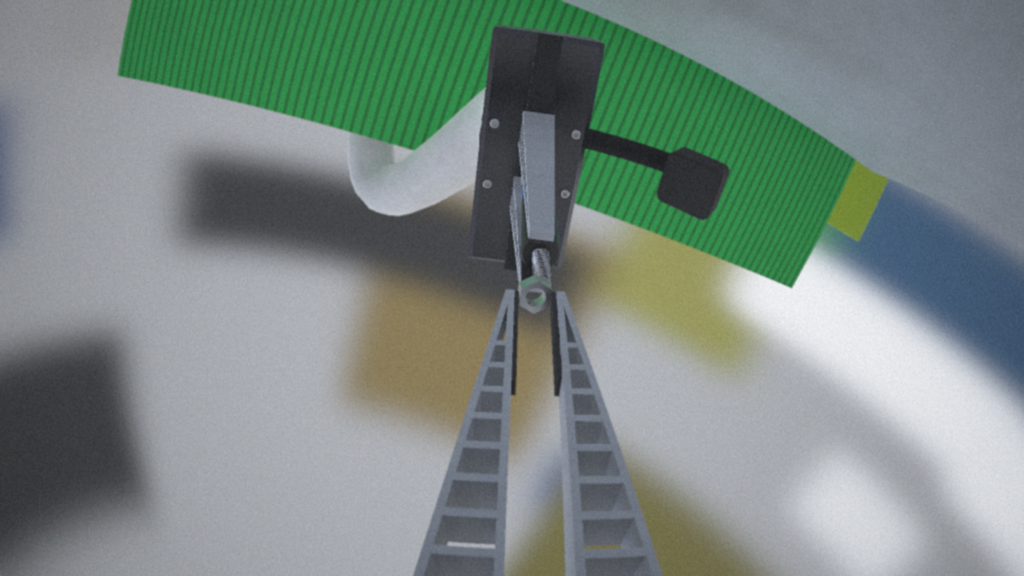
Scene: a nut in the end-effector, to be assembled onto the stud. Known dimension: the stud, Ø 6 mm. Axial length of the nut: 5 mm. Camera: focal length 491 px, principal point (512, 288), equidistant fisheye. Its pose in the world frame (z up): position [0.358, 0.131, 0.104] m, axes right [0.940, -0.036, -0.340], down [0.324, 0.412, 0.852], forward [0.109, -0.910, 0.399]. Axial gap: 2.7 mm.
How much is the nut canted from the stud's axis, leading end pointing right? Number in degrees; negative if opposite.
-10
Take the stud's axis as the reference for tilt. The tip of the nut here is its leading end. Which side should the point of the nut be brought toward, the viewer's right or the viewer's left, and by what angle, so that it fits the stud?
The viewer's right, 10°
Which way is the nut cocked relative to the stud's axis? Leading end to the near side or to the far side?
far side
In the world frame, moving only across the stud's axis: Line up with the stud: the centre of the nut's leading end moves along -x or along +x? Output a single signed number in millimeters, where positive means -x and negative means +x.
-2.6
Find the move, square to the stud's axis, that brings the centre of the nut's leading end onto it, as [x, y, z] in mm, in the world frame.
[2.6, 0.0, -1.2]
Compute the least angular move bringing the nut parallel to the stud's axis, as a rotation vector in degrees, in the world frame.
[16, -2, 4]
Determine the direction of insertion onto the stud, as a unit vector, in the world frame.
[-0.09, -0.97, -0.22]
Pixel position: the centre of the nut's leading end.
(532, 290)
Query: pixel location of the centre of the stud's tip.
(541, 285)
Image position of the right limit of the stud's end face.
(550, 284)
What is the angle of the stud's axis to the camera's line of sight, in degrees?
37°
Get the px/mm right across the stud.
3.1
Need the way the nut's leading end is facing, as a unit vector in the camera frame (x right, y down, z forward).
[-0.13, -0.41, 0.90]
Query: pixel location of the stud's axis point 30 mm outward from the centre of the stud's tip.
(544, 351)
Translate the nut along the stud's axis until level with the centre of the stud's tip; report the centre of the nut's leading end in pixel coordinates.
(532, 285)
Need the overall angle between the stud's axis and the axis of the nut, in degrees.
16°
